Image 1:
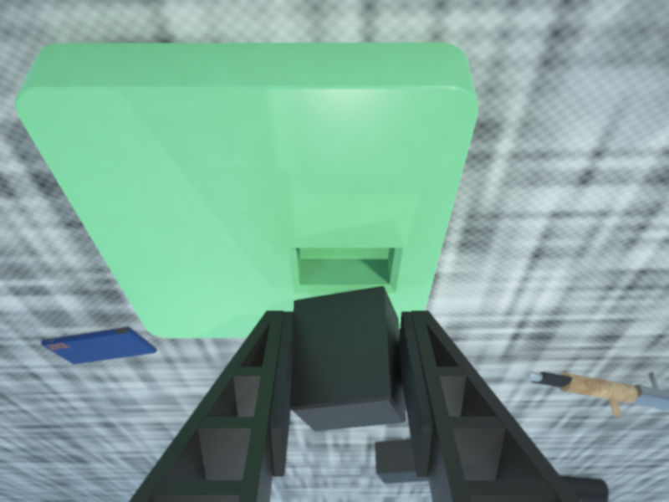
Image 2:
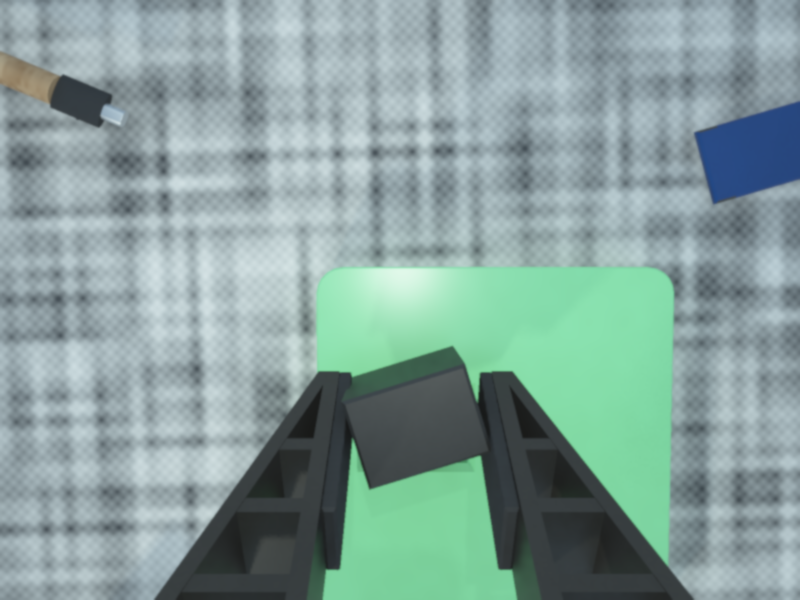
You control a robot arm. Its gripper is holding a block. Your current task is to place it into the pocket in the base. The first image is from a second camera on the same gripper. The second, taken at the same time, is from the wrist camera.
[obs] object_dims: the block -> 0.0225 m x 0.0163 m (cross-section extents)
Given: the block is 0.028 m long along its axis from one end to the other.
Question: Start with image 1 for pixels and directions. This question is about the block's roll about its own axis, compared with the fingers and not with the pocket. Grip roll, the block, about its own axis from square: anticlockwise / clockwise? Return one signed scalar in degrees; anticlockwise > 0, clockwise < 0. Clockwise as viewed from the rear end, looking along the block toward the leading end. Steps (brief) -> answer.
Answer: Across its leading end, its midline runs from (307, 313) to (389, 301)
Square in the fingers, that would run from (305, 307) to (390, 307)
So it's rolled about 17° anticlockwise
Answer: 17

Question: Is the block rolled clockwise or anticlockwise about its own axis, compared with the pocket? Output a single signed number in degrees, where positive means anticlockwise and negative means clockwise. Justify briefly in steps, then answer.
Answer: Across its leading end, its midline runs from (307, 313) to (389, 301)
Matched to the pocket, that would run from (305, 307) to (390, 307)
So it's rolled about 17° anticlockwise
Answer: 17

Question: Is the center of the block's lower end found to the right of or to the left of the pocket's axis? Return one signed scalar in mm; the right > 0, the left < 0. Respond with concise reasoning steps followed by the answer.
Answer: Leading end at (347, 307), pocket at (345, 271)
Gap along the axis ≈ 5.5 mm
Pushed straight in, it lands at (347, 288)
Its miss has a component of 1.6 px to the right
Scale that way ≈ 4.0 px/mm
Offset = 1.6 / 4.0 = 0.4 mm
Answer: 0.4

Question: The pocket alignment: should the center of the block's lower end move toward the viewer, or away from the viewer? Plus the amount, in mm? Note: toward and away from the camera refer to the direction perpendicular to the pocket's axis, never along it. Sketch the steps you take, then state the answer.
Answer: Image 1: leading end at (347, 307), pocket at (345, 271)
Image 2: leading end at (413, 396), pocket at (416, 427)
Let g be the gap along the axis, d the offset away from image 1's camera, and s the offset to the right in image 1
s ≈ 0.4 mm
In image 1 it looks 9.0 mm out along the axis: 0.84 g + 0.55 d = 9.0
In image 2 it looks -6.5 mm out along the axis: 0.24 g - 0.97 d - 0.05 s = -6.5
Solving: g = 5.5 mm, d = 8.0 mm
Answer: 8.0 mm toward
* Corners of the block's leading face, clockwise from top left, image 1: (297, 299), (382, 285), (395, 315), (316, 326)
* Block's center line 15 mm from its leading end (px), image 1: (348, 363)
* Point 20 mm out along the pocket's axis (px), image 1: (346, 346)
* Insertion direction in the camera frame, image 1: [0.00, -0.82, 0.58]
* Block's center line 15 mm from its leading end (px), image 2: (415, 411)
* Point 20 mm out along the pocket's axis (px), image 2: (418, 452)
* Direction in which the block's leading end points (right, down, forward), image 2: [0.00, -0.05, 1.00]
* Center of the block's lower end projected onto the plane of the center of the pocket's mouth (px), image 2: (413, 391)
